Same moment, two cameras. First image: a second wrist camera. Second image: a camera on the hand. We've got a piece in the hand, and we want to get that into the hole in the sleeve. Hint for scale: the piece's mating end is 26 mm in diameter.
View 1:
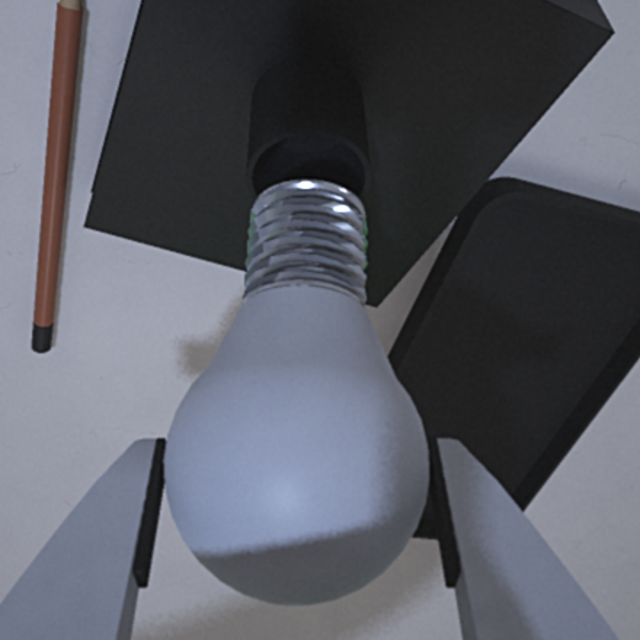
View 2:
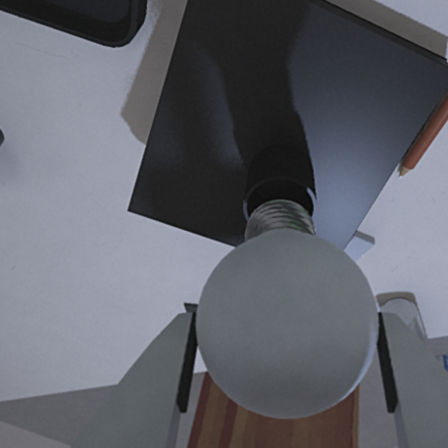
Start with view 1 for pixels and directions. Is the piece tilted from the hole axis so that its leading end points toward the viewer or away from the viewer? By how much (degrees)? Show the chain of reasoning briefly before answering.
Leading end at (308, 213)
50 mm back along its center line: (298, 433)
If it were straight, that would be at (312, 415)
The difference has a component of 21.6 px away from the viewer
At about 2.63 px/mm, that's 21.6 / 2.63 = 8.2 mm
Its tail end leans asin(8.2 / 50) = 9° that way, so its leading end points toward the viewer
Answer: Toward, 9°
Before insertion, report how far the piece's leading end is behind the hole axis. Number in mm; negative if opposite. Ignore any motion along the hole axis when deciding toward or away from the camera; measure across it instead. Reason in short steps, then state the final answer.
View 1: leading end at (308, 213), hole at (308, 180)
View 2: leading end at (280, 229), hole at (280, 208)
Let g be the gap along the axis, d the offset away from view 1's camera, and s the offset to the right in view 1
s ≈ -0.1 mm
In view 1 it looks 7.2 mm out along the axis: 0.67 g + 0.74 d = 7.2
In view 2 it looks 7.8 mm out along the axis: 0.54 g - 0.84 d + 0.05 s = 7.8
Solving: g = 12.3 mm, d = -1.4 mm
Answer: -1.4
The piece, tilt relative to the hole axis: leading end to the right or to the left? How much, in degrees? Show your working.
Leading end at (308, 213)
50 mm back along its center line: (298, 433)
If it were straight, that would be at (312, 415)
The difference has a component of 14.7 px to the left
At about 5.56 px/mm, that's 14.7 / 5.56 = 2.6 mm
Its tail end leans asin(2.6 / 50) = 3° that way, so its leading end points to the right
Answer: Right, 3°
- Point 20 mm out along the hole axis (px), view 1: (309, 243)
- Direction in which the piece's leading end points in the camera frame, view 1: [0.05, -0.87, 0.49]
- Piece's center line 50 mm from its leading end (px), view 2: (286, 308)
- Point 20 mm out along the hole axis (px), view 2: (279, 238)
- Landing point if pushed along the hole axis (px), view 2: (280, 211)
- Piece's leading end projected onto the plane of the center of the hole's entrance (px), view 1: (308, 175)
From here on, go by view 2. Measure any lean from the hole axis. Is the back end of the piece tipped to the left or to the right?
right
